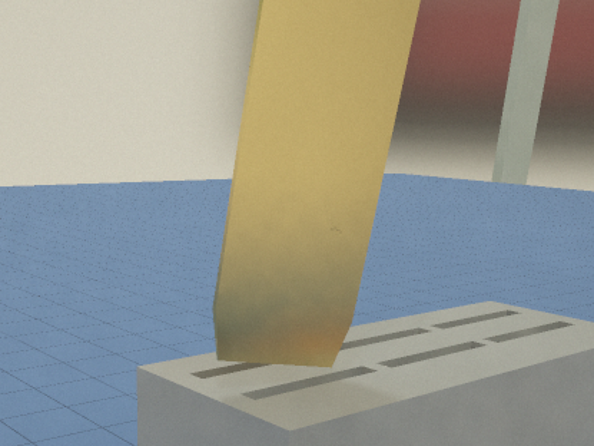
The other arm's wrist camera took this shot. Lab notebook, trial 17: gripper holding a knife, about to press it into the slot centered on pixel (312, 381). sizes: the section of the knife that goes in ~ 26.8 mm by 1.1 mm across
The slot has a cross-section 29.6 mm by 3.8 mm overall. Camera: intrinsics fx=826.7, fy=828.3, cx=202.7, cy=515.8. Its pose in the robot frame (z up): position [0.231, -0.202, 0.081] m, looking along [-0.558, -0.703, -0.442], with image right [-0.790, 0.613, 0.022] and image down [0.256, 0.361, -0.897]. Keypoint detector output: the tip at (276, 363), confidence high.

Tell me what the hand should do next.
Swing the knife's upper end 7 degrees left and 6 degrees closer to the camera, pivoting on its tip. Twist it 11 degrees counterclockwise, as seen from its upper end. Move the knife 6.3 mm right and 3.6 mm farther from the camera. Then guide it straight in.
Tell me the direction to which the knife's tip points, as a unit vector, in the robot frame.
[0.16, 0.00, -0.99]
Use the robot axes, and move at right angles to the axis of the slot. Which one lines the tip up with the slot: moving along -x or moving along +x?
-x
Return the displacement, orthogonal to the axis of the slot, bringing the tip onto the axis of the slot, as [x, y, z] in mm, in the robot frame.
[-7.0, 1.8, 0.0]
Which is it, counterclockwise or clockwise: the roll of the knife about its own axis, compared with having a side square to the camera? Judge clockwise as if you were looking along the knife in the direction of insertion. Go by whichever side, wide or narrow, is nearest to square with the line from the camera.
Counterclockwise
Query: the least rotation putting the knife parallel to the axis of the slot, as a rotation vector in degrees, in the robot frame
[0, 9, 0]
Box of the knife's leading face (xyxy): [219, 360, 329, 367]
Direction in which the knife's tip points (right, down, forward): [-0.15, 0.93, 0.35]
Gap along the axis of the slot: 3.8 mm
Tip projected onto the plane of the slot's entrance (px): (275, 386)
